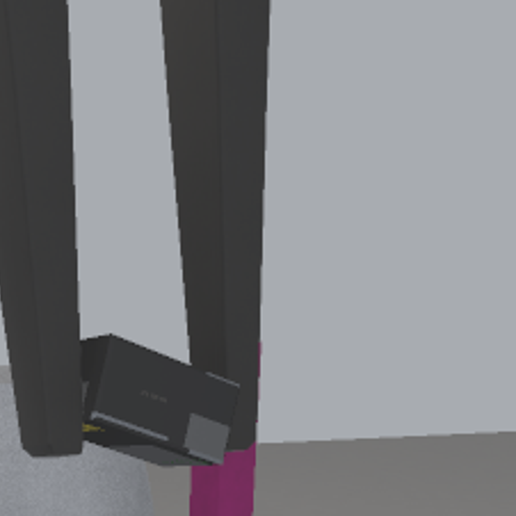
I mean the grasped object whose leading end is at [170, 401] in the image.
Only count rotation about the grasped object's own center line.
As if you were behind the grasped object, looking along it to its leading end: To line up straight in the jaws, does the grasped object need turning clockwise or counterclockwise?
clockwise
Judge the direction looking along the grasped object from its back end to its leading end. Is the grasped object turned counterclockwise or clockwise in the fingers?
counterclockwise
